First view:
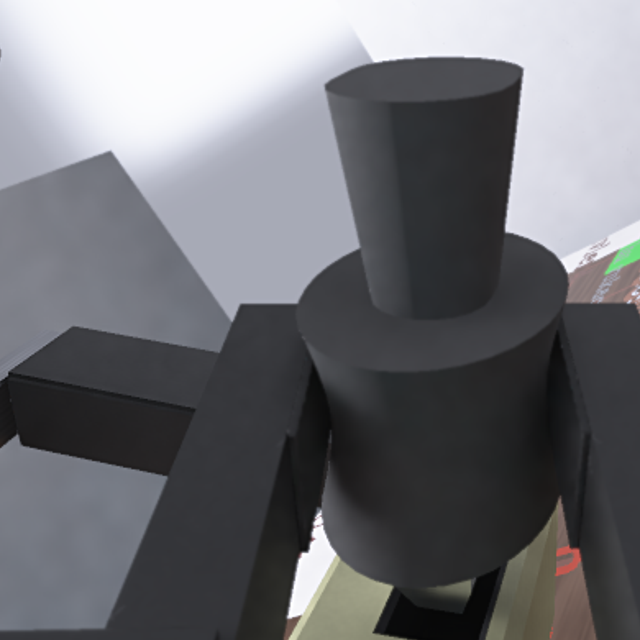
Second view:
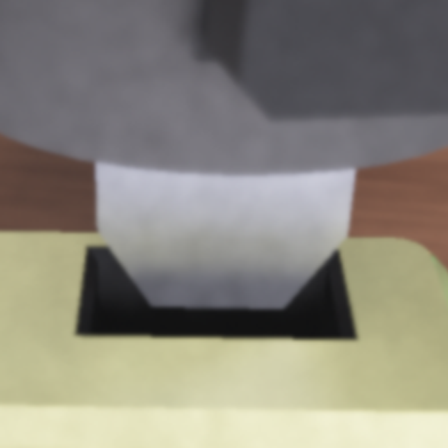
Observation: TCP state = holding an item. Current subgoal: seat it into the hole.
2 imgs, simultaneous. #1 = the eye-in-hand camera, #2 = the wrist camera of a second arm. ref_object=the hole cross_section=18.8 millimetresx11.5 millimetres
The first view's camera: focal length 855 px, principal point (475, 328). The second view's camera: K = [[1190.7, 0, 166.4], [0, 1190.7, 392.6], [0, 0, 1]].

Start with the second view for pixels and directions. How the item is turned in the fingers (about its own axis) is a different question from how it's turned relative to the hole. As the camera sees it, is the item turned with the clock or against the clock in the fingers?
with
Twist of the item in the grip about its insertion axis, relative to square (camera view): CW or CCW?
CW
